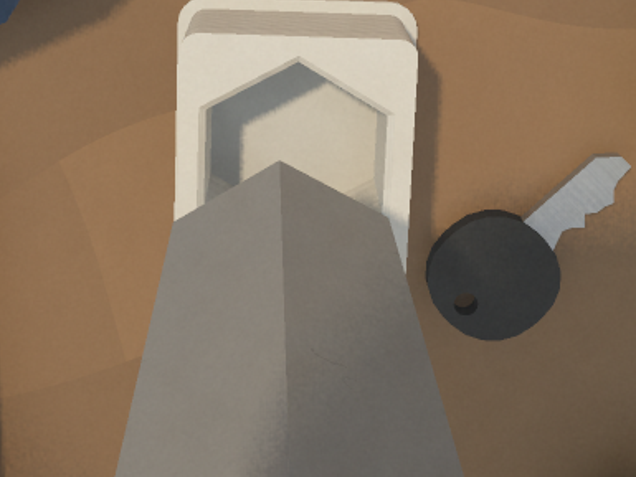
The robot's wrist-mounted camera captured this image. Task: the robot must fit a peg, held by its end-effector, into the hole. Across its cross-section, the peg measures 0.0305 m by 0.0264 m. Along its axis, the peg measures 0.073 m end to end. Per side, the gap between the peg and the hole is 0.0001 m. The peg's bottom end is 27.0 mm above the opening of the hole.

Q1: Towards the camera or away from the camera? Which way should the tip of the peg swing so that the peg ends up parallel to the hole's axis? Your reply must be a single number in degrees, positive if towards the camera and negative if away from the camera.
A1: 0.8
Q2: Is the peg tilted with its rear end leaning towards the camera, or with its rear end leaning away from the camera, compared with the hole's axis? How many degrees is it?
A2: towards, 0.8 degrees
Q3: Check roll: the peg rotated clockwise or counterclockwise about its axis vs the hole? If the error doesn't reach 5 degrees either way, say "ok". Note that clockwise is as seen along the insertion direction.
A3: ok
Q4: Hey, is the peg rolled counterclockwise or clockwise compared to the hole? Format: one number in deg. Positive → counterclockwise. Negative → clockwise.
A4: 3.1
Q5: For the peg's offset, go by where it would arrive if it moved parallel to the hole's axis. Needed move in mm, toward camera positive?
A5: 5.1 mm
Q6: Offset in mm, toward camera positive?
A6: -5.1 mm
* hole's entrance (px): (294, 164)
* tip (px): (282, 278)
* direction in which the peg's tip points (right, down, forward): [0.01, -0.16, 0.99]
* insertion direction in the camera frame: [0.02, -0.17, 0.99]
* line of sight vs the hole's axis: 19.6 degrees
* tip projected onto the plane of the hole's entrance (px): (282, 197)
